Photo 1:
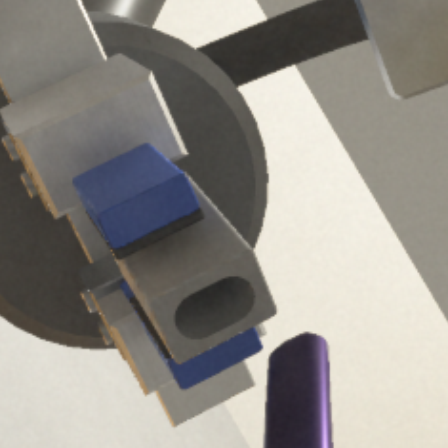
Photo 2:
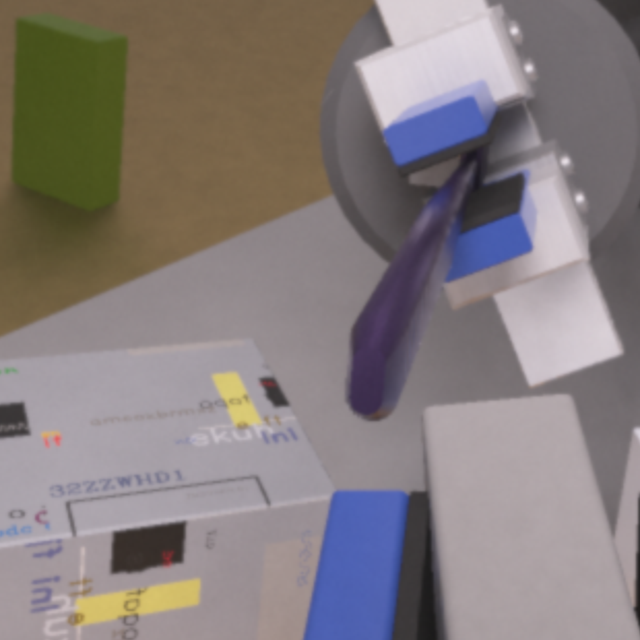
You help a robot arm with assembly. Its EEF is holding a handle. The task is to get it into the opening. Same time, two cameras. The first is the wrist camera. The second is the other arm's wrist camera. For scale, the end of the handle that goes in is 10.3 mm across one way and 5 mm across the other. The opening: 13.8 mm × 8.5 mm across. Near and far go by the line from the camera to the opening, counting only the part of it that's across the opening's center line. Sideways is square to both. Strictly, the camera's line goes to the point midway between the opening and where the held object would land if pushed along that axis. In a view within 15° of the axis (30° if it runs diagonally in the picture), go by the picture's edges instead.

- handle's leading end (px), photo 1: x=298, y=343
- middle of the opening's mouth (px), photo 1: x=215, y=308
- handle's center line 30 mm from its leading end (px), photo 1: x=297, y=435
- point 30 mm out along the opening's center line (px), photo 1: x=280, y=398
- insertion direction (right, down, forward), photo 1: [-0.35, -0.44, 0.83]
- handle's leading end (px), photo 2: x=367, y=381
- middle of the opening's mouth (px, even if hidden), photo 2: x=499, y=481
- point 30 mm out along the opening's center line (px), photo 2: x=464, y=296
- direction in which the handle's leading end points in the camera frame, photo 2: [-0.06, 0.09, -0.99]
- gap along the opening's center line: 3.4 mm
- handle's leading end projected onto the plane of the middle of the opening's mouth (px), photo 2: x=368, y=405
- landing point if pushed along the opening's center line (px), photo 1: x=290, y=334
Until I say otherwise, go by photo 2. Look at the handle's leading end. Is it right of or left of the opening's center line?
left
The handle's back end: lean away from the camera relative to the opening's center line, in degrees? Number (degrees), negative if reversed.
+19.9
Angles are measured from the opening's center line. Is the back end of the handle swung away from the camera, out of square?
Yes
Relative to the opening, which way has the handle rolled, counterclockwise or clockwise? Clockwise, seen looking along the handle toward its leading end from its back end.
counterclockwise
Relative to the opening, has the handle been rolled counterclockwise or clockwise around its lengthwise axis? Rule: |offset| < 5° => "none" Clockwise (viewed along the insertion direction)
counterclockwise
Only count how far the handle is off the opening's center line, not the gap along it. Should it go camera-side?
No.
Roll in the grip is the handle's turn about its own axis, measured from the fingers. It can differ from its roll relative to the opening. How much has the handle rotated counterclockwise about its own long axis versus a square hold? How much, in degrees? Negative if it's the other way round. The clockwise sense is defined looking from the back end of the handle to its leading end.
+26.6
